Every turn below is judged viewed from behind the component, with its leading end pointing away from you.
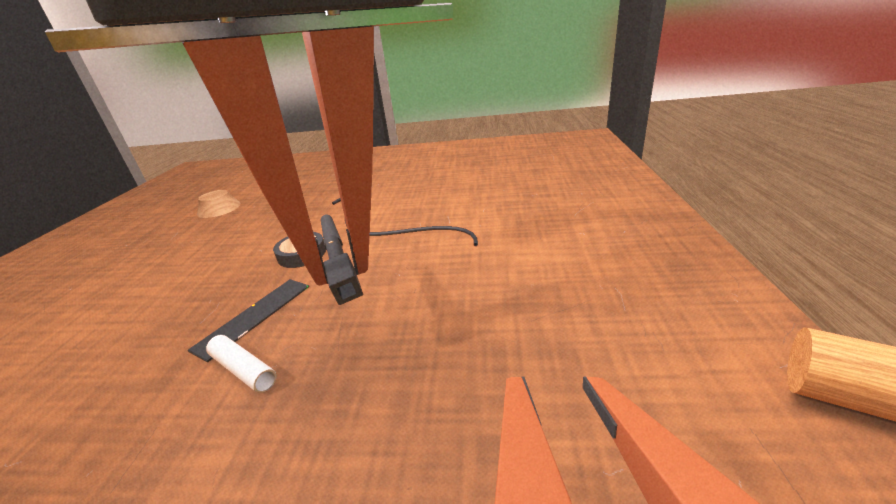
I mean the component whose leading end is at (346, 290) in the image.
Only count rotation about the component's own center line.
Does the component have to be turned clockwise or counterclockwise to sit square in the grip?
counterclockwise
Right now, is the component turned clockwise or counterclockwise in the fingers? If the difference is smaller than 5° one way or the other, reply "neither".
clockwise
